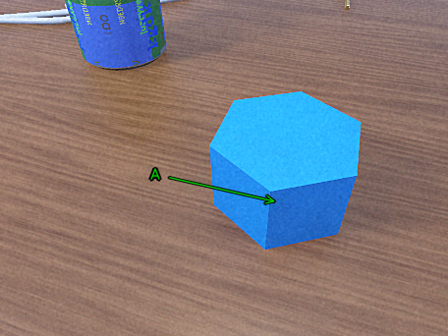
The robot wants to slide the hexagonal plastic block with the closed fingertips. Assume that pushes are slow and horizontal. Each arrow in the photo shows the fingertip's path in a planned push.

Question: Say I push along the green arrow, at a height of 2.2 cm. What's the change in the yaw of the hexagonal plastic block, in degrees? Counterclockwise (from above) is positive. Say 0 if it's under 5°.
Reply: 31
